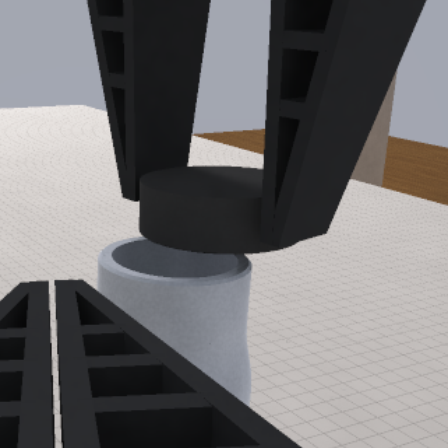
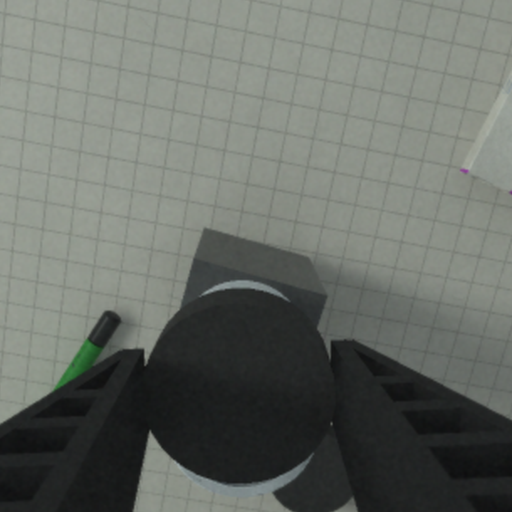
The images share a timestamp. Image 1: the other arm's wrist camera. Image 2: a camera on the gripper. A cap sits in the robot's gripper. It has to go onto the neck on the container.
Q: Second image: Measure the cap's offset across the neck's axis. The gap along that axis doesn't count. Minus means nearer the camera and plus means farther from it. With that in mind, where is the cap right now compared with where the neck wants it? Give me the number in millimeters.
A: -15.1 mm
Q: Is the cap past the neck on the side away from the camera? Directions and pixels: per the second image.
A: No
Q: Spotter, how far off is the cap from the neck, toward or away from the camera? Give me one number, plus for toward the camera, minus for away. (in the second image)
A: +15.1 mm
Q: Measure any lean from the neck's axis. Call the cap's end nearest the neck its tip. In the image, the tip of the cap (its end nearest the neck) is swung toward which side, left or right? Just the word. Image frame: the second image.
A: right
